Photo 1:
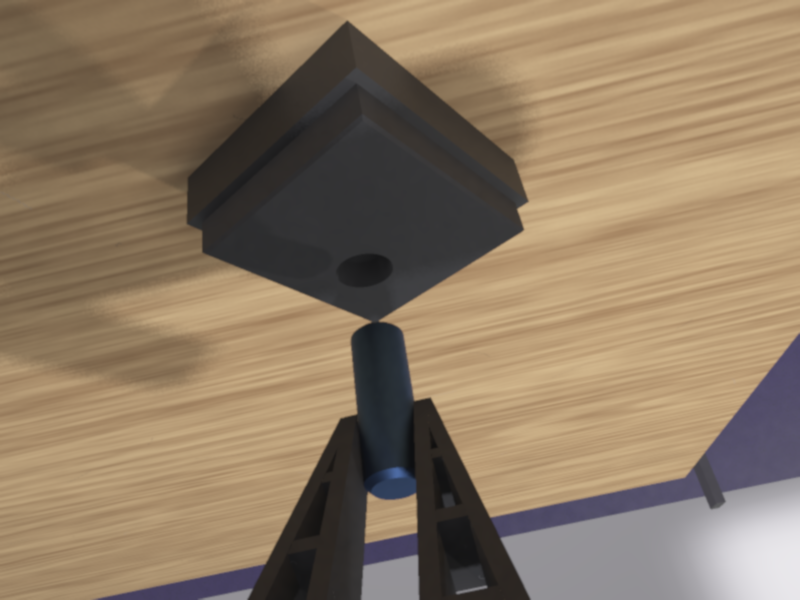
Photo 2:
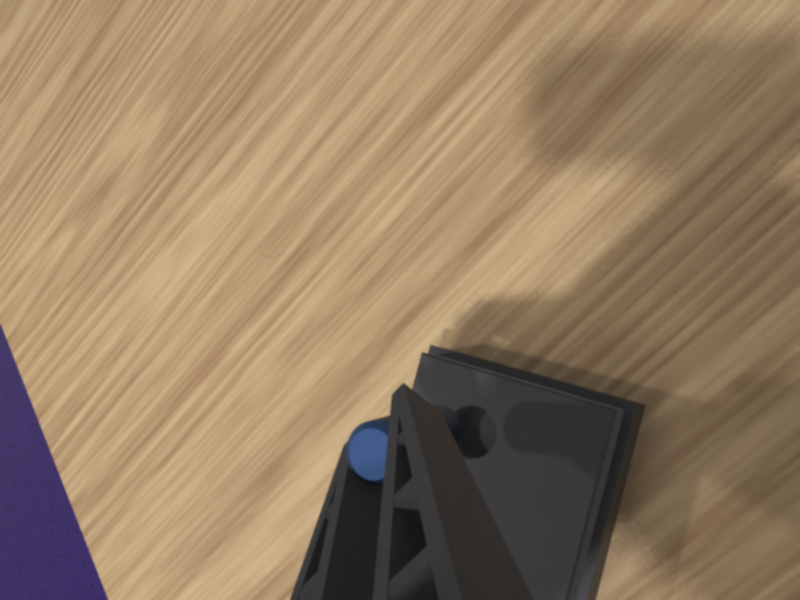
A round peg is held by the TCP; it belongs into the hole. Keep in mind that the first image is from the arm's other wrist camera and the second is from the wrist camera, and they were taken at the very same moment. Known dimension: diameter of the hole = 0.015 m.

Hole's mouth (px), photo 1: (364, 271)
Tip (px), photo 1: (376, 334)
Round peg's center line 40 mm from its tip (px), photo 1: (396, 487)
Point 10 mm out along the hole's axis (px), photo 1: (369, 303)
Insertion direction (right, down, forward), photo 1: [-0.16, -0.83, 0.53]
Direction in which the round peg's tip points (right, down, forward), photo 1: [-0.12, -0.75, 0.65]
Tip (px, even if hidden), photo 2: (439, 428)
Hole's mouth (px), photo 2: (471, 432)
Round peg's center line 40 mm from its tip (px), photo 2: (372, 454)
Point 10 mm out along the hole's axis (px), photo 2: (456, 432)
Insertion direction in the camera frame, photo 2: [0.49, 0.16, 0.86]
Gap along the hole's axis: 18.2 mm
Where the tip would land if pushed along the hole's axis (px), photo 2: (467, 428)
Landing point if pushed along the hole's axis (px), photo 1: (366, 274)
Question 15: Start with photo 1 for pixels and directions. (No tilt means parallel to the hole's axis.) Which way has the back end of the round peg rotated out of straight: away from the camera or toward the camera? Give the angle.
Toward the camera, 9°
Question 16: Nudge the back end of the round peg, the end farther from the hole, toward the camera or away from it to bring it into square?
Away from it
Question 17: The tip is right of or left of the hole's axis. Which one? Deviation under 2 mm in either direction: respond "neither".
neither
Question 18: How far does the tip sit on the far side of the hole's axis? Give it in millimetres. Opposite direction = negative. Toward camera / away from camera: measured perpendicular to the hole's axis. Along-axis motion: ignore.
1.5
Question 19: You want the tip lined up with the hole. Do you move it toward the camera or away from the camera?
Toward
